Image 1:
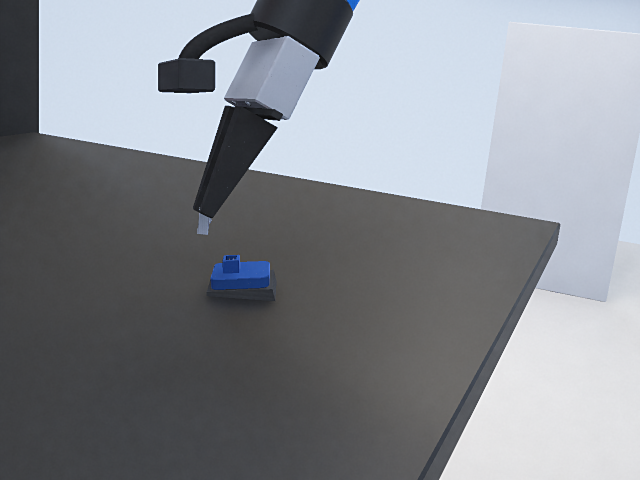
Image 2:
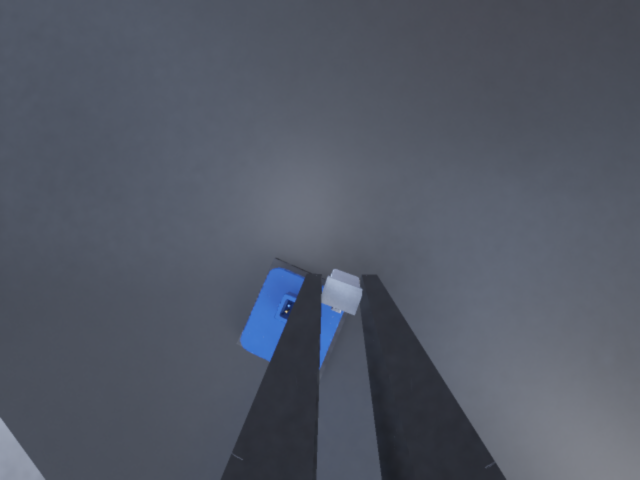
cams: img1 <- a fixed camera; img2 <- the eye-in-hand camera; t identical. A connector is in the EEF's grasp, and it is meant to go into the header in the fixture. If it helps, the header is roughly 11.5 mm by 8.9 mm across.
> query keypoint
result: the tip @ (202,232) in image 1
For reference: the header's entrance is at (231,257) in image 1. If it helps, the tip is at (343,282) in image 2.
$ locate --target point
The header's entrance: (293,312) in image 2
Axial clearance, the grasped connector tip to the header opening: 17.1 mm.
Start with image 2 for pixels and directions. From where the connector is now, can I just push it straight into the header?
Not yet. Tilt the connector's back end 9 degrees up in the image, pivoting on its tip. Twist it 3 degrees clockwise, as seen from its back end. Shift the connector 23.6 mm left and 14.8 mm down in the image. Then slide it straight in.
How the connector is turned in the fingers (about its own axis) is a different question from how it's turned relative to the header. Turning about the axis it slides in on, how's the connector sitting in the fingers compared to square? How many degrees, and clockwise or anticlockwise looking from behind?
18 degrees clockwise
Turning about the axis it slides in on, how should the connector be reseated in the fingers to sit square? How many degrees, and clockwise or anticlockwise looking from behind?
18 degrees anticlockwise
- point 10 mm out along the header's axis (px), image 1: (230,245)
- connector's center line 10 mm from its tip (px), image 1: (204,220)
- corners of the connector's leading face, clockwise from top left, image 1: (197,230), (208,231), (207,235), (197,233)
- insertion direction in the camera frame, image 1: [0.03, 0.96, 0.27]
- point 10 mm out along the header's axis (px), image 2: (289,315)
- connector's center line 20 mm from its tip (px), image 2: (341,295)
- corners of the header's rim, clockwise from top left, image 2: (286,298), (308,308), (300,326), (278,316)
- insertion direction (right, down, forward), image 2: [0.09, 0.11, 0.99]
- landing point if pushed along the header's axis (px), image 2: (343,280)
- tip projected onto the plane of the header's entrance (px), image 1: (204,253)
